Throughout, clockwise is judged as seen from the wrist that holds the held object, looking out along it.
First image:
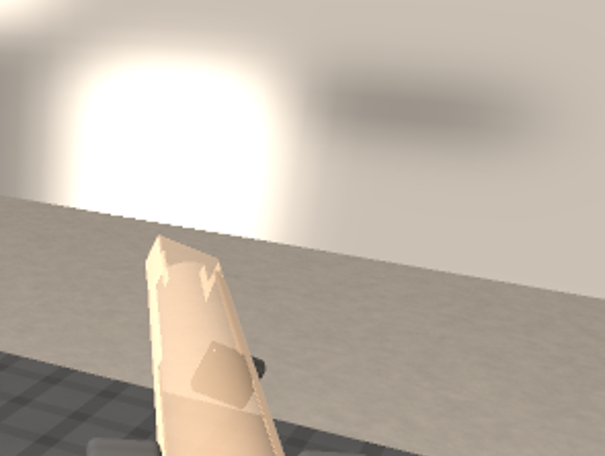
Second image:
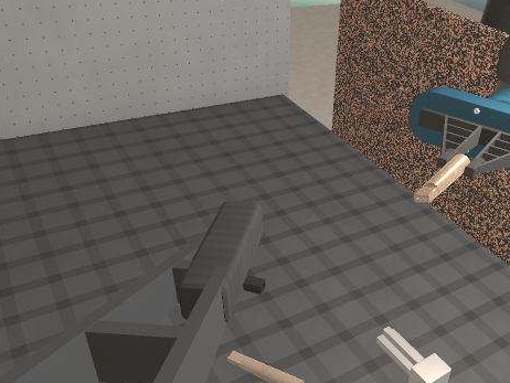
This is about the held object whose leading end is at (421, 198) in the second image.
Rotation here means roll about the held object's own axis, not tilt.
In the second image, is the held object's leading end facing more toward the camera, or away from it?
toward
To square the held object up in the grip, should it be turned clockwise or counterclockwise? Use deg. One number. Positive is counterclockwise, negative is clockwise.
19.3
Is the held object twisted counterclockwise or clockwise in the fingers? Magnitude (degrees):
clockwise, 19.3°
